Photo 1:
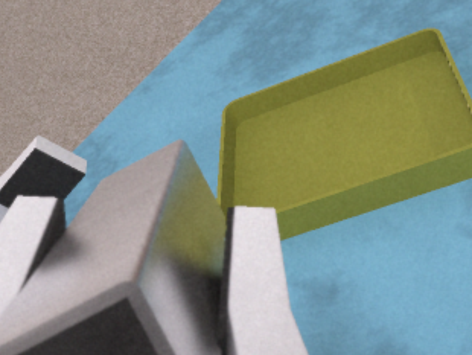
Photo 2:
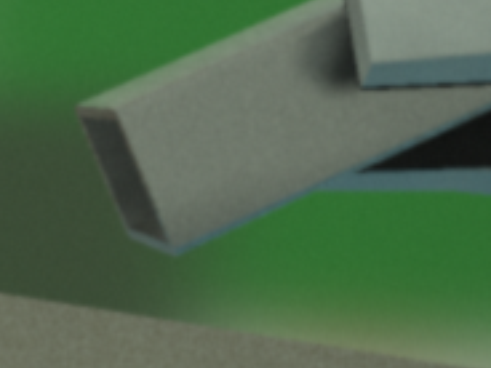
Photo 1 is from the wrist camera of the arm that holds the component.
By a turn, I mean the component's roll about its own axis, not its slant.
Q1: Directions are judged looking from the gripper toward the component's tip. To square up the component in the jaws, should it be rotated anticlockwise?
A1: No

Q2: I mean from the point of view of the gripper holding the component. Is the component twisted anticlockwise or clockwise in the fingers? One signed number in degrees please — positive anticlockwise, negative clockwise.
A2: 30

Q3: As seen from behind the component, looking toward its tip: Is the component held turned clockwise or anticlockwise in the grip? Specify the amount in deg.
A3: Anticlockwise, 30 deg

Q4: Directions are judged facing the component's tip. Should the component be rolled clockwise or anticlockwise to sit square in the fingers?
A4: Anticlockwise
